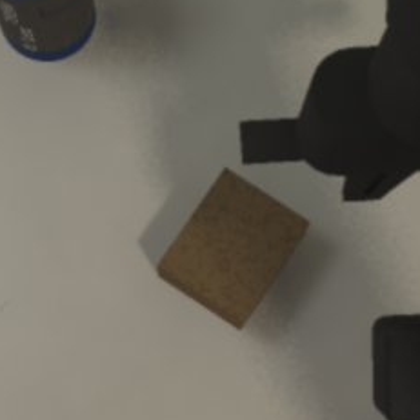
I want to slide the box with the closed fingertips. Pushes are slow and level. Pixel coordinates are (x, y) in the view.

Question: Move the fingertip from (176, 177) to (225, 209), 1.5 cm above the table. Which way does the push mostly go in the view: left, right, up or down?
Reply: right

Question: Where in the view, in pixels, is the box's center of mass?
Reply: (232, 249)

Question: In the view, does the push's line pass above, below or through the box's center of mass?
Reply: Above it

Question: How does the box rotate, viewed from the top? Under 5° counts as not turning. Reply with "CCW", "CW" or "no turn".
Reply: CW
